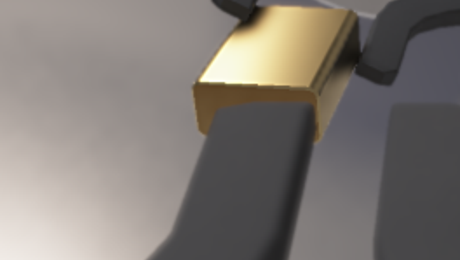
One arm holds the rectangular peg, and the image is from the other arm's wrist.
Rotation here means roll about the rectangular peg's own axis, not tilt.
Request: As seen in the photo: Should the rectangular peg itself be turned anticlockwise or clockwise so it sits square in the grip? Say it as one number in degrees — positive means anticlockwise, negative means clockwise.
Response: -26

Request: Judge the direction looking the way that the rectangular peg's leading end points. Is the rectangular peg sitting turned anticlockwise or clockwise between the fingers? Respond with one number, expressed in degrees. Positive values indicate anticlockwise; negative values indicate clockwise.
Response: -26

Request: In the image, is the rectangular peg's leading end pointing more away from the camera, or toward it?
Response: toward

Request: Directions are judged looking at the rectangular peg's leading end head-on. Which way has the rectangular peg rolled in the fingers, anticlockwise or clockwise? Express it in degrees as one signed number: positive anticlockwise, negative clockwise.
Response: 26

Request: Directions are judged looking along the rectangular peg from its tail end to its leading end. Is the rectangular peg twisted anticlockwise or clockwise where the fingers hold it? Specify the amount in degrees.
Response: 26° clockwise
